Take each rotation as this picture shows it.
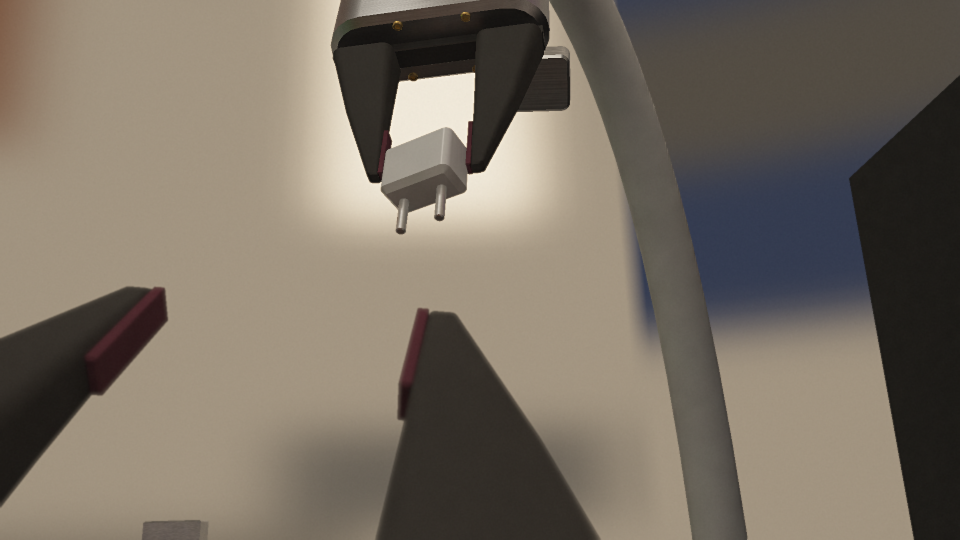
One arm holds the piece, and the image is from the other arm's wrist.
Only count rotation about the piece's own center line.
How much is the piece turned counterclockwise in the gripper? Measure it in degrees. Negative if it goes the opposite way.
19
